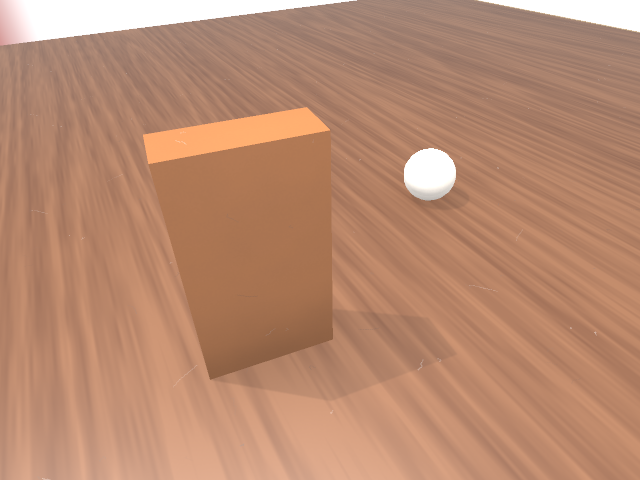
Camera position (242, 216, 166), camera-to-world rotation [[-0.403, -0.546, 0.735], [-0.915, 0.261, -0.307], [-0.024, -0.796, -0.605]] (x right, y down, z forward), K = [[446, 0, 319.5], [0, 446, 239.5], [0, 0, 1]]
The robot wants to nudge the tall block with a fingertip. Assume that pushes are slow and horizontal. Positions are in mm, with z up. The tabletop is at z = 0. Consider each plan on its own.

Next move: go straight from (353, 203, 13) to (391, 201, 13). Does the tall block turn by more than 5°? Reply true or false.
true

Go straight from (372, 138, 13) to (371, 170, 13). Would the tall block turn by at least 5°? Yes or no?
Yes
